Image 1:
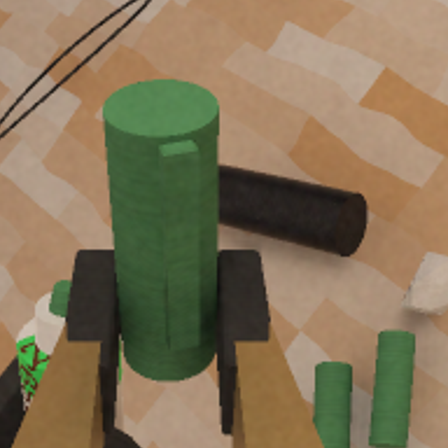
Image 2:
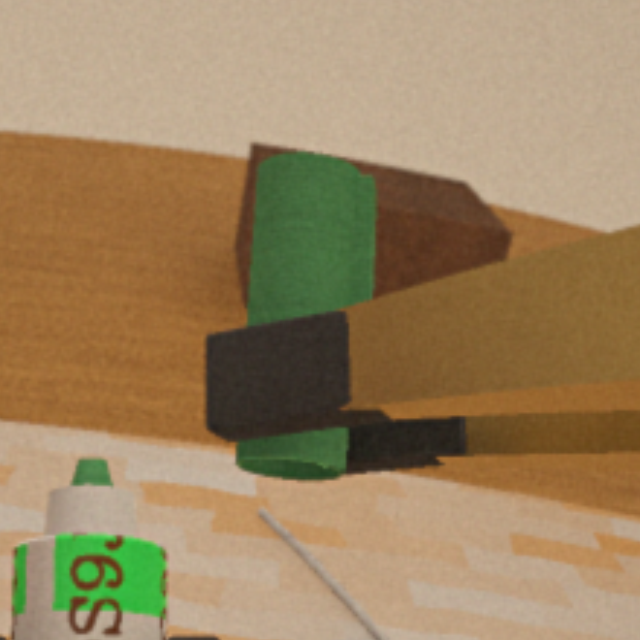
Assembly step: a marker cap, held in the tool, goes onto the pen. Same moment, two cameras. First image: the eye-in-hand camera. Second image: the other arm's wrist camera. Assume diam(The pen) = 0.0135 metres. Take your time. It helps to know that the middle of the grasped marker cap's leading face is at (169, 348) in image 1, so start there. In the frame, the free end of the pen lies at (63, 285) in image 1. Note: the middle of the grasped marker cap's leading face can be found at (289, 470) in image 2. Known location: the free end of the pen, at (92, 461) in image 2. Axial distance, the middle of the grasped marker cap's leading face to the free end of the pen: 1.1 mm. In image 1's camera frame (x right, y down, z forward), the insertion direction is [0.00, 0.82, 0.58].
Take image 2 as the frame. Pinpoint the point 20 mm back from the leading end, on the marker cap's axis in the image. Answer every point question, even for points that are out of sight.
(299, 340)
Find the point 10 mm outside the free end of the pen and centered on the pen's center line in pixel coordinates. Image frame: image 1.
(60, 242)
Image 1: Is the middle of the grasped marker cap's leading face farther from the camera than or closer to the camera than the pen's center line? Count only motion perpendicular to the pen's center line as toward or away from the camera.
Closer
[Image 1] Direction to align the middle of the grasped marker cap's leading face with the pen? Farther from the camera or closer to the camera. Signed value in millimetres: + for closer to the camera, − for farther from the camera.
-22
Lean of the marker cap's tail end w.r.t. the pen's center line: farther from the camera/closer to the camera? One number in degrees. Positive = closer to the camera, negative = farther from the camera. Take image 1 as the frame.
6.5
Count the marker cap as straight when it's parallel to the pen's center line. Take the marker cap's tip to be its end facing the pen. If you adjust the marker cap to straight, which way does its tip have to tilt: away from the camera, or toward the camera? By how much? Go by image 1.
Toward the camera, 6.5 degrees
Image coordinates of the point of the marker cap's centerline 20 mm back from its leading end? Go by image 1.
(166, 260)
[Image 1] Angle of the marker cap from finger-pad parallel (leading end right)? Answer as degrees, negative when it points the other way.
1.6
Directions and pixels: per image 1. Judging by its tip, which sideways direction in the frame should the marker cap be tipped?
Left
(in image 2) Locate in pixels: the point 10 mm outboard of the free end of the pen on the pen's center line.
(93, 394)
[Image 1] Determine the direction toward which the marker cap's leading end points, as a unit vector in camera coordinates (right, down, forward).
[0.03, 0.75, 0.67]
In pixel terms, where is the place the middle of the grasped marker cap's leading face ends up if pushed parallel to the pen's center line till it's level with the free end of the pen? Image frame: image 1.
(169, 353)
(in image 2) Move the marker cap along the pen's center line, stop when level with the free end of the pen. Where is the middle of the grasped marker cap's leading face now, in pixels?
(289, 477)
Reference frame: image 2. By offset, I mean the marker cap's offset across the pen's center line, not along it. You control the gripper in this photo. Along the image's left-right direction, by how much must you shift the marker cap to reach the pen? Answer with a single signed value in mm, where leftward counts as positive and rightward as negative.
+28 mm
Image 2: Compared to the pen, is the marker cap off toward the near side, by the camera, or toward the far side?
Toward the far side, 8 mm.
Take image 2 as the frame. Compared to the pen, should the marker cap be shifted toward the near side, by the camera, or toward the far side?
Toward the near side, 8 mm.
